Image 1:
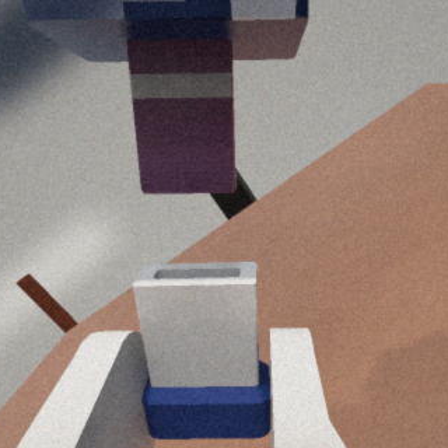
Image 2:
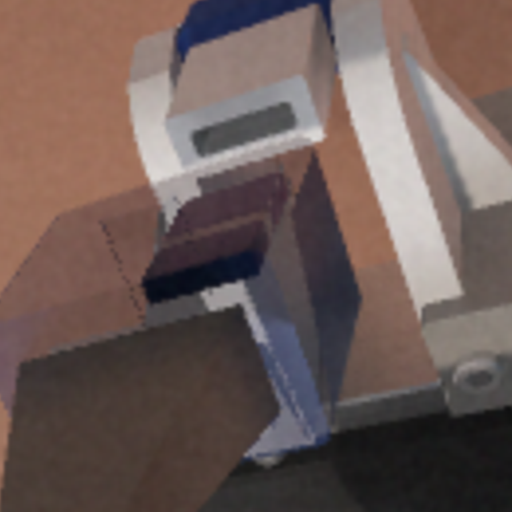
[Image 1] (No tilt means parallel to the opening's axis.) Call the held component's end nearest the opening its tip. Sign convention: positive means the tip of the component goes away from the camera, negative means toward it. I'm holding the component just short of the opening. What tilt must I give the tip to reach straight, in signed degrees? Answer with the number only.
9.3
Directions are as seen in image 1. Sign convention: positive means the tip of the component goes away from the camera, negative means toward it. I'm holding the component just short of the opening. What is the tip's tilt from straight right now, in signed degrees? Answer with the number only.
-9.3
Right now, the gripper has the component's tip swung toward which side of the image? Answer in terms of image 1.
Left
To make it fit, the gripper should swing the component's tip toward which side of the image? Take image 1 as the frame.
Right
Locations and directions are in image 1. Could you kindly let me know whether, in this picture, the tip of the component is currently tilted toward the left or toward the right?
The tip is tilted toward the left.
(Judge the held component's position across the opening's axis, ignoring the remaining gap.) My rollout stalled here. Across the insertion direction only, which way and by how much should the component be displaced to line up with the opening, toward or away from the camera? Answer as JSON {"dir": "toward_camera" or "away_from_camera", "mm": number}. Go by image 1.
{"dir": "away_from_camera", "mm": 1.4}
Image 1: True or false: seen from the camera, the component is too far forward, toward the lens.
True
